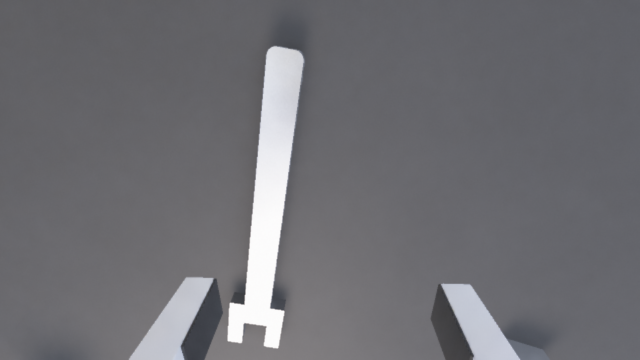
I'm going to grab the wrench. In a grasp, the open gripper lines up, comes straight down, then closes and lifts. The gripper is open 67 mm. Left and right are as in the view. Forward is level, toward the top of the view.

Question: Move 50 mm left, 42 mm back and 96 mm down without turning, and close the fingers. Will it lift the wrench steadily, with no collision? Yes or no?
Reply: Yes

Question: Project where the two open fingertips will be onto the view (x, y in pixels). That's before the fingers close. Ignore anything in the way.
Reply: [204, 229] and [302, 231]

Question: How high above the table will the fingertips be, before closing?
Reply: 5 mm

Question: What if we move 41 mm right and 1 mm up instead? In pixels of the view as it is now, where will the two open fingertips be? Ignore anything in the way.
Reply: [349, 301] and [572, 307]

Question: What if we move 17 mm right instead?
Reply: [272, 297] and [488, 303]

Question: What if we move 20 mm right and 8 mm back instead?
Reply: [284, 316] and [492, 322]

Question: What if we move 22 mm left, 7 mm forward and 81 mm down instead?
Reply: [228, 172] and [348, 174]

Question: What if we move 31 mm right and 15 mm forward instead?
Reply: [318, 260] and [552, 265]

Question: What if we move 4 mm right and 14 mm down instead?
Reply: [244, 265] and [432, 269]

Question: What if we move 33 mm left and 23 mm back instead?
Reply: [135, 341] and [325, 347]
